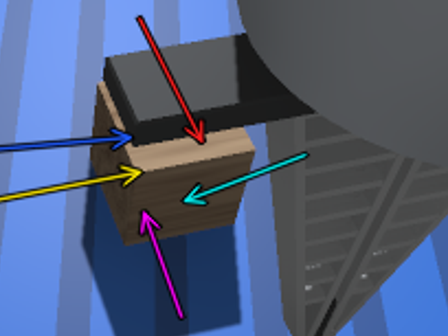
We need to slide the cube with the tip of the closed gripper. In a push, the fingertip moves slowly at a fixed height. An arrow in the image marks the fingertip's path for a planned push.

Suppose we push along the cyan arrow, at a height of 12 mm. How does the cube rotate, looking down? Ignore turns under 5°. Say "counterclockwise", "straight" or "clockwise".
clockwise
